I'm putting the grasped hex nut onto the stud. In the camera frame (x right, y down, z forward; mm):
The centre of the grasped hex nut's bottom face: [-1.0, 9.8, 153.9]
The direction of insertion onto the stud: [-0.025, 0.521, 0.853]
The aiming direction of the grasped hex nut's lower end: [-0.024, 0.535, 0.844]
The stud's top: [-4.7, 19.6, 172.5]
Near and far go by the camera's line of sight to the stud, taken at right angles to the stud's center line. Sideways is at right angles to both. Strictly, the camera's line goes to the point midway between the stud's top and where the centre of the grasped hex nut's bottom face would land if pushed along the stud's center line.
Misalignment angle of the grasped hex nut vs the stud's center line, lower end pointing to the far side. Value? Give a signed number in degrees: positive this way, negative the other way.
-1.0

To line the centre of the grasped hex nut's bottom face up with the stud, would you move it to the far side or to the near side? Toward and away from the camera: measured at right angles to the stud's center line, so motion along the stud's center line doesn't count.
far side

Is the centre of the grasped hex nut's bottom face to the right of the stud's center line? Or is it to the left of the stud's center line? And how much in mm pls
right, 3.2 mm
